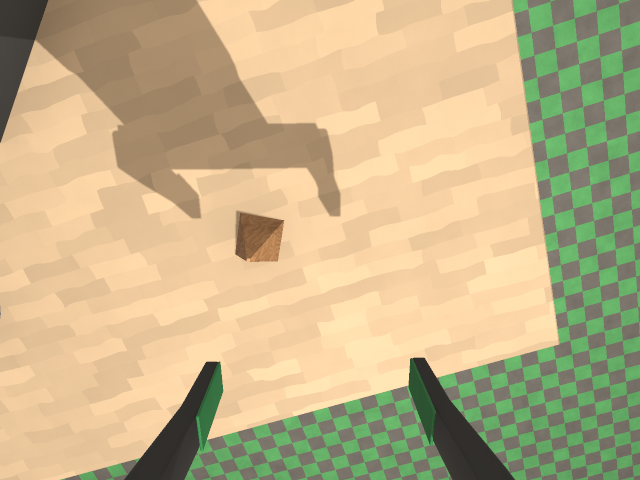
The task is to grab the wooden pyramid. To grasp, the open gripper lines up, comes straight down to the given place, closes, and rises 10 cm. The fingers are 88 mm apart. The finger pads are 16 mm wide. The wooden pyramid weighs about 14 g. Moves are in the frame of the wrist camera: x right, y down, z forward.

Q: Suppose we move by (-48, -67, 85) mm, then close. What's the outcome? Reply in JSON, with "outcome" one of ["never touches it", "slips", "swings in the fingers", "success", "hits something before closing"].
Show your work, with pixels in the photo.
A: Open fingertips: (186, 235) and (311, 233)
Their height above the table: 33 mm
Way in: clear.
The fingers overlap it by 13 mm from their tips.
Width at the pads: 14 mm
Once gripped, the pads press on it about 20° from head-on.
Weight: about 14 g
Center of mass: (256, 242), 5 mm horizontally from the middle of where it's gripped
The pads can hold that.
Answer: {"outcome": "success"}
